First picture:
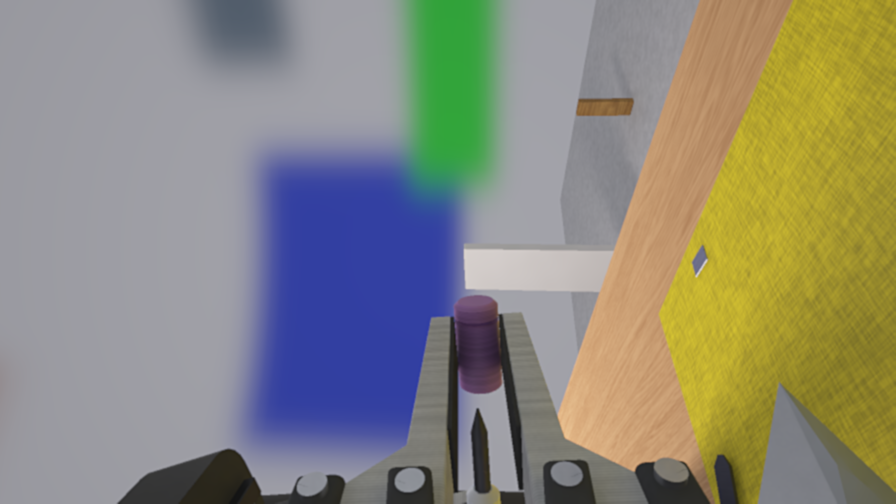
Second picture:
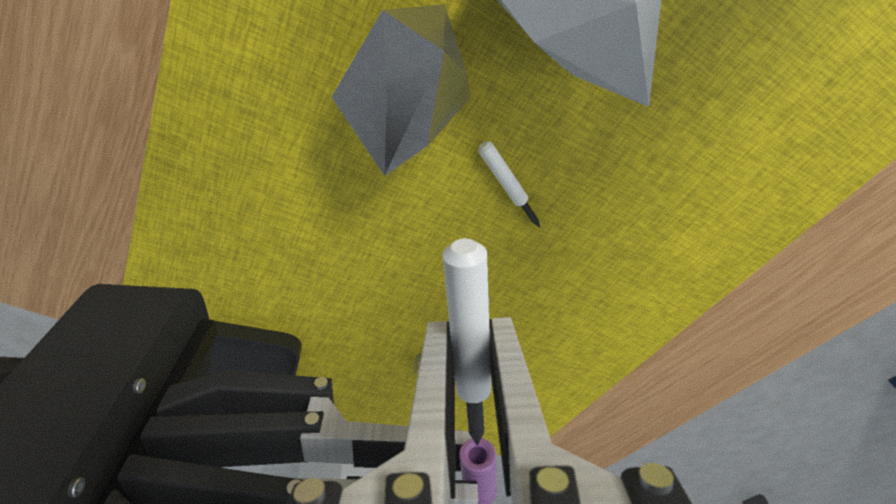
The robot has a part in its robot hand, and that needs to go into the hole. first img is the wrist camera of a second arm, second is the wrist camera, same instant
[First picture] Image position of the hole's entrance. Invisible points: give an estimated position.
[481, 384]
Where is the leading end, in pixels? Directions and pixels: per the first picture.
[477, 408]
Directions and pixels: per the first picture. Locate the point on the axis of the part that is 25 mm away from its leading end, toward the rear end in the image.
[482, 487]
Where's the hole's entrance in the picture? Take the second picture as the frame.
[477, 453]
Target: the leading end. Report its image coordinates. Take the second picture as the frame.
[477, 444]
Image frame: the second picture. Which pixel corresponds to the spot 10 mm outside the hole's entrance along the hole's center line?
[476, 435]
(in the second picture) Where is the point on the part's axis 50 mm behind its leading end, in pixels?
[469, 329]
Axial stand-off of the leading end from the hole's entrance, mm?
7.3 mm
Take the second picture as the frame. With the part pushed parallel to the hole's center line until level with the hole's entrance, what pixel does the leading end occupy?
[478, 457]
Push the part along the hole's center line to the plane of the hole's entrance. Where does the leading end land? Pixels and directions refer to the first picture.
[475, 384]
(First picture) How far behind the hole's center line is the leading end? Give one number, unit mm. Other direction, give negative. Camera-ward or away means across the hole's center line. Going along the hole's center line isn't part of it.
+0.1
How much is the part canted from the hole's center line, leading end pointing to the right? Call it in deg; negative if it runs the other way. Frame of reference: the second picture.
-0.2
